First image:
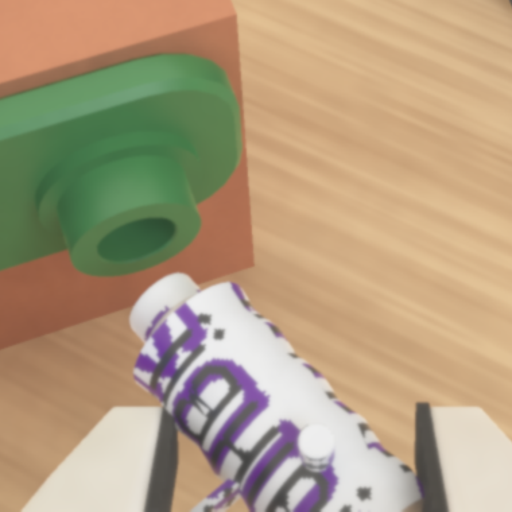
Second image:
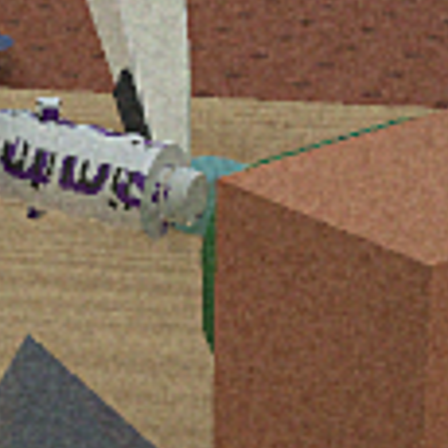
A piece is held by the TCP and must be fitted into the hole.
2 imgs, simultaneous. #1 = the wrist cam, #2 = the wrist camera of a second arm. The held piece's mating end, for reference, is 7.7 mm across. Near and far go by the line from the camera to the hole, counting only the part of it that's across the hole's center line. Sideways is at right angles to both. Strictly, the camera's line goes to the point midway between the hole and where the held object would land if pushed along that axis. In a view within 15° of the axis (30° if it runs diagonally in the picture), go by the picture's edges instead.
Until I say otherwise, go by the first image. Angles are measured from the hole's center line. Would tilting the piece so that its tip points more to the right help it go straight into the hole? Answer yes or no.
yes
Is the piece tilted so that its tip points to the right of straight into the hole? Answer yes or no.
no
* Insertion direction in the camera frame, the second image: [0.68, 0.19, -0.71]
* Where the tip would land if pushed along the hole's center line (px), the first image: (133, 224)
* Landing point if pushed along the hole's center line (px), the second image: (240, 218)
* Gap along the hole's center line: 9 mm
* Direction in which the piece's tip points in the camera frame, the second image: [0.90, 0.16, -0.41]
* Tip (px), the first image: (158, 300)
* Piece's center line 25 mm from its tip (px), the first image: (320, 481)
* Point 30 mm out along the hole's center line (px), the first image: (222, 505)
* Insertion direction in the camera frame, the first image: [-0.34, -0.77, 0.55]
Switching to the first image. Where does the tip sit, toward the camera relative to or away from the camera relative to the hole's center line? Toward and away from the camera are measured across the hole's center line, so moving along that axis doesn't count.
Toward
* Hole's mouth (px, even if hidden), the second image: (240, 244)
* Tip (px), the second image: (196, 199)
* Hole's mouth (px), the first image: (137, 241)
